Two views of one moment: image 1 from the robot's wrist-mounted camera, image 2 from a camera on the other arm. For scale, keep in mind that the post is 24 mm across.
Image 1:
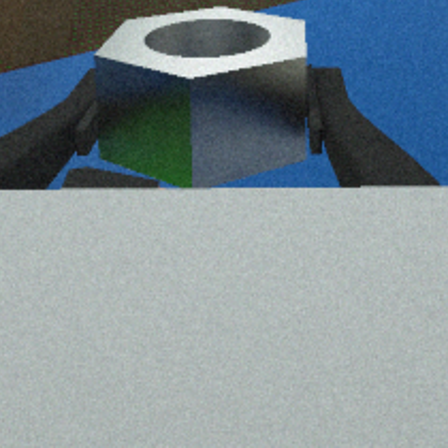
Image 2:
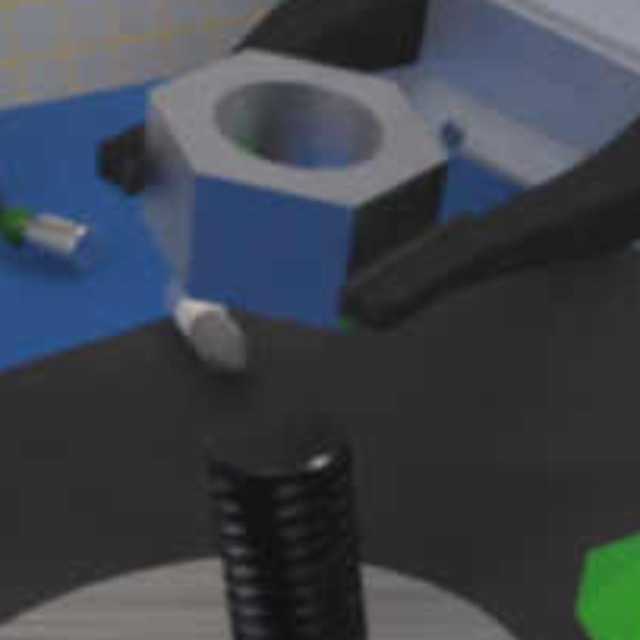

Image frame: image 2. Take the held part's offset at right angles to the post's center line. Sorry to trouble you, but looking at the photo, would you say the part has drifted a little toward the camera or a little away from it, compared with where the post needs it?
away
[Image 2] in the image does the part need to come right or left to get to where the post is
left
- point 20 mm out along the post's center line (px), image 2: (263, 319)
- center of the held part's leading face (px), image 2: (285, 248)
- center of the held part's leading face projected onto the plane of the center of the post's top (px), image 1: (176, 257)
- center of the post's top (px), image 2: (276, 437)
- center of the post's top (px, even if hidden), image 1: (180, 236)
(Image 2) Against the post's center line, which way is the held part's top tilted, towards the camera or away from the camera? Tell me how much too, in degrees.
11° towards
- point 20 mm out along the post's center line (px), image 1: (202, 155)
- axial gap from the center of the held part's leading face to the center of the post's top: 28.8 mm
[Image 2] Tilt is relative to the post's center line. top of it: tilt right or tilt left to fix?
left
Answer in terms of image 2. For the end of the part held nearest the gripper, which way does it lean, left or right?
right
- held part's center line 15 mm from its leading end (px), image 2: (295, 158)
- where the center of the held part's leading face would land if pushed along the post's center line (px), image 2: (303, 419)
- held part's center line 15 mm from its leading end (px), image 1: (208, 62)
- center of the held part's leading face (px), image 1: (210, 133)
